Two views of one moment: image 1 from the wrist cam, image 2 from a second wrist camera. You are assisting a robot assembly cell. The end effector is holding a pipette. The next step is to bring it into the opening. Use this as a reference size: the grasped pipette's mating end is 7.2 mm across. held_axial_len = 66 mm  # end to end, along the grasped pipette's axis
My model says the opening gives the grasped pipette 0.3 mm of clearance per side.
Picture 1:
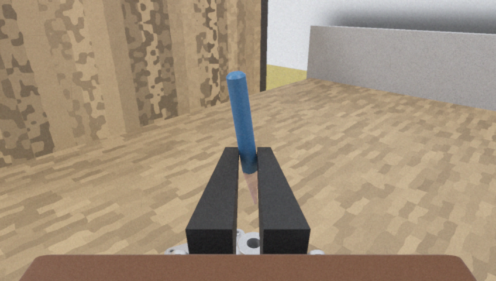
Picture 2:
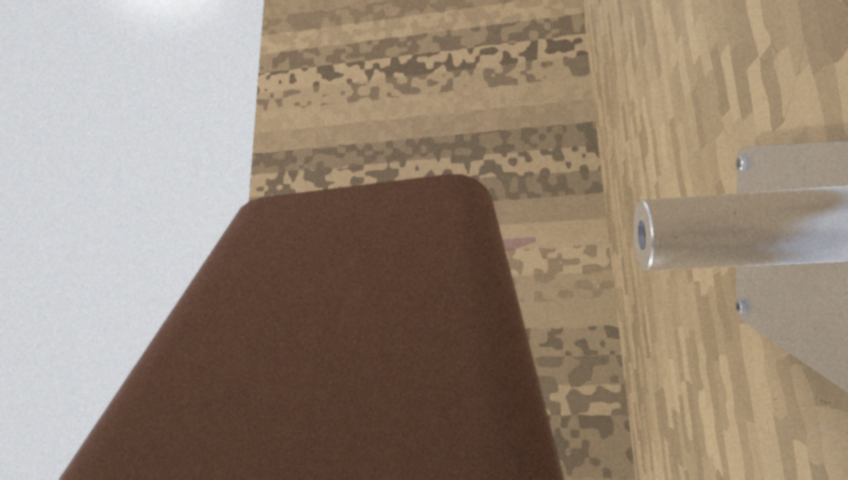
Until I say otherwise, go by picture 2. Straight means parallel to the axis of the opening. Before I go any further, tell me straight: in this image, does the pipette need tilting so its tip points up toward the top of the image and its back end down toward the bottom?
No
